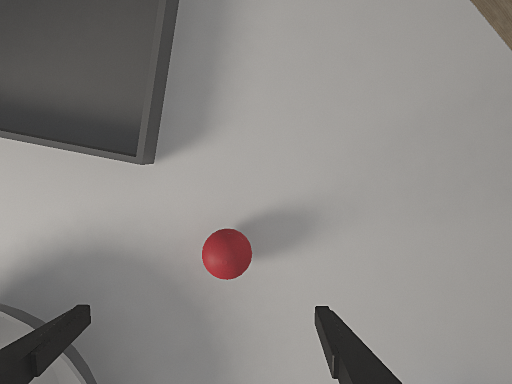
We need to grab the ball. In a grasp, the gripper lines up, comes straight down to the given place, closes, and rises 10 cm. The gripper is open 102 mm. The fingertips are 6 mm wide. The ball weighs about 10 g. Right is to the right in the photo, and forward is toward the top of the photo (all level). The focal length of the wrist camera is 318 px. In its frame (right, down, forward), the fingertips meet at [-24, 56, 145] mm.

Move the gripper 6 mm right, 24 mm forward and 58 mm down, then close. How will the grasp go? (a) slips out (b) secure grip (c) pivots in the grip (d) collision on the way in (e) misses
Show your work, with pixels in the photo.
Open fingertips: [145, 230] and [308, 231]
Their height above the table: 19 mm
Way in: clear.
The fingers overlap it by 7 mm from their tips.
They meet a corner or a slope.
That's too steep for friction to hold.
Answer: a
